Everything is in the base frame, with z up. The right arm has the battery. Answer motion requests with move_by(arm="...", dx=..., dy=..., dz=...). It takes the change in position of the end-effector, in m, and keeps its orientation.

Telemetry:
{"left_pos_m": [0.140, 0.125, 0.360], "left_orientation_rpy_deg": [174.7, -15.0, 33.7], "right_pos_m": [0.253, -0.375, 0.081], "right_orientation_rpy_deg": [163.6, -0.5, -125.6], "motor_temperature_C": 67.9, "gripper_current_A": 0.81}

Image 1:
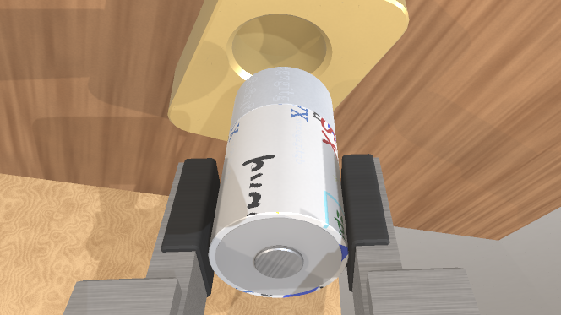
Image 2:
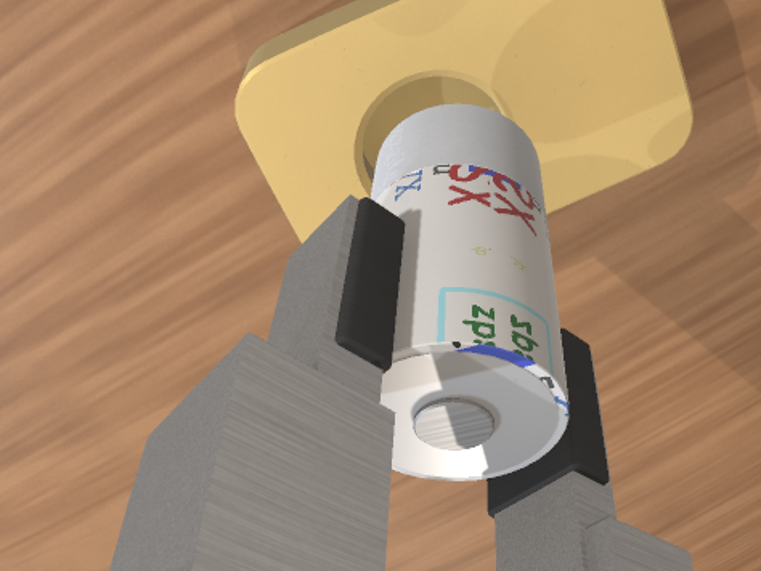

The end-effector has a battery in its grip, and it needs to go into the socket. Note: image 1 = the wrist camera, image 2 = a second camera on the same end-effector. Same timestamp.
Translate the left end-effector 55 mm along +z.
move_by(arm="left", dx=0.000, dy=0.000, dz=0.055)

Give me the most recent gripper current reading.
0.81 A
